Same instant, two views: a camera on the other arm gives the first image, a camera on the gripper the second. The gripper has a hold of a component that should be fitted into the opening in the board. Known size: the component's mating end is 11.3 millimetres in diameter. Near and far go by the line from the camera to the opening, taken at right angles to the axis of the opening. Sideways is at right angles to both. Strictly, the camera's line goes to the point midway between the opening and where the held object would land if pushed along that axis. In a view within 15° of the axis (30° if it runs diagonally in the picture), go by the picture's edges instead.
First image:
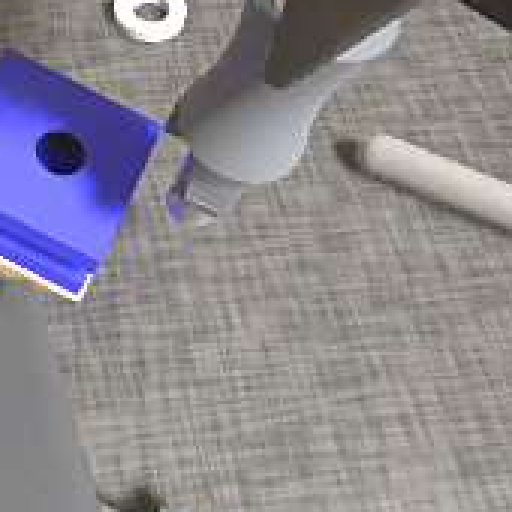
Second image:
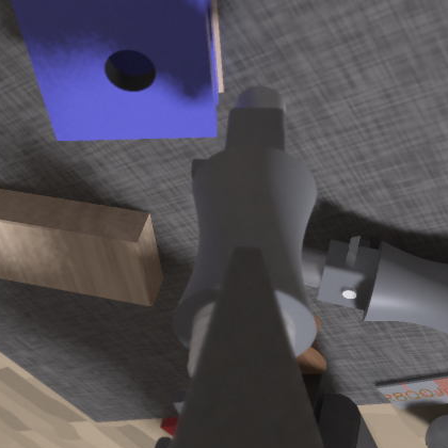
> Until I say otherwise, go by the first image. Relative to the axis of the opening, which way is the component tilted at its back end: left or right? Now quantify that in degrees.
Left, 3°
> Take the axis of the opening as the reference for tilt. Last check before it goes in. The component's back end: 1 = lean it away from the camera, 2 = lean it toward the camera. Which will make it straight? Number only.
2
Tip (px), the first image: (189, 204)
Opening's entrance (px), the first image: (60, 152)
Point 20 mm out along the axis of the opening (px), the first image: (86, 100)
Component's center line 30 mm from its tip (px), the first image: (246, 118)
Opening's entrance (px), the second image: (130, 71)
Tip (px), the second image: (260, 105)
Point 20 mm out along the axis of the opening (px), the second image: (121, 132)
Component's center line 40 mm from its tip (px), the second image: (250, 240)
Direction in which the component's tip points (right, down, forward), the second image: [0.07, -0.79, 0.61]
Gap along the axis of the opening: 9.1 mm
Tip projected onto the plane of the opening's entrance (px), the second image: (260, 79)
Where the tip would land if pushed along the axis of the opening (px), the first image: (173, 224)
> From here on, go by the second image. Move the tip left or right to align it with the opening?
Left
